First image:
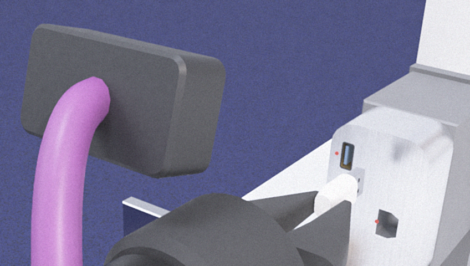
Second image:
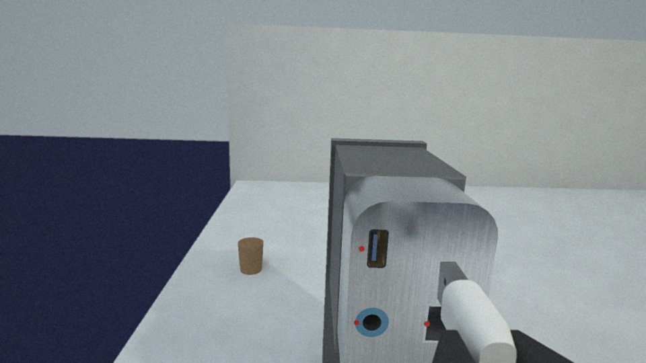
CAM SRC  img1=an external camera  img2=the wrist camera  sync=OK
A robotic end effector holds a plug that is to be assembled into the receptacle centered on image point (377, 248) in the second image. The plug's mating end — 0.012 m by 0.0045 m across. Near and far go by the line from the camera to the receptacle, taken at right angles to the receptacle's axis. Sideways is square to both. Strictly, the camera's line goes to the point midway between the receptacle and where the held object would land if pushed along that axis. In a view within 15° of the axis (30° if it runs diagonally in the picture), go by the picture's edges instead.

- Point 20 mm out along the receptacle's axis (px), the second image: (388, 278)
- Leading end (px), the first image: (359, 180)
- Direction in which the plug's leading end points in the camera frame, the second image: [0.00, -0.26, 0.97]
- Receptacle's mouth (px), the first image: (347, 156)
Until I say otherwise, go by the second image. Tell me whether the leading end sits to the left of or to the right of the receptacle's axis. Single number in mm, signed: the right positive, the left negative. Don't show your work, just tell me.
14.6
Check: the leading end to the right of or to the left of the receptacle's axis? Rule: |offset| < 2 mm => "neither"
Right
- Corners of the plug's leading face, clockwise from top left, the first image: (356, 166), (365, 169), (362, 193), (353, 190)
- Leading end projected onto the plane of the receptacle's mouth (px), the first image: (378, 165)
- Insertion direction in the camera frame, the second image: [-0.02, -0.26, 0.96]
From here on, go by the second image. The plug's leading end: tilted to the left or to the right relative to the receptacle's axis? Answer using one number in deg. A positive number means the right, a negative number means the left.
1
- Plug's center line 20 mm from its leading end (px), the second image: (471, 322)
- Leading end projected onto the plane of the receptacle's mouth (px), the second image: (426, 249)
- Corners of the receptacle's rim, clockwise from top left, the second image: (371, 231), (386, 231), (384, 266), (368, 265)
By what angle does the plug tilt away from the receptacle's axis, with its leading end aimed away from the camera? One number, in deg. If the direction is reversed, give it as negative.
1
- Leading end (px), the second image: (446, 280)
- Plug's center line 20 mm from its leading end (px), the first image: (338, 195)
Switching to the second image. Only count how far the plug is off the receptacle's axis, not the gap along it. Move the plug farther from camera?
No
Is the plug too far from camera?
Yes
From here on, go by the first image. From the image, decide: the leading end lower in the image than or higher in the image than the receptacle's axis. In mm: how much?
Lower, 12.3 mm
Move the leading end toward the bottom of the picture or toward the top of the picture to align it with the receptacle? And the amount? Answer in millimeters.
Up, 12.3 mm
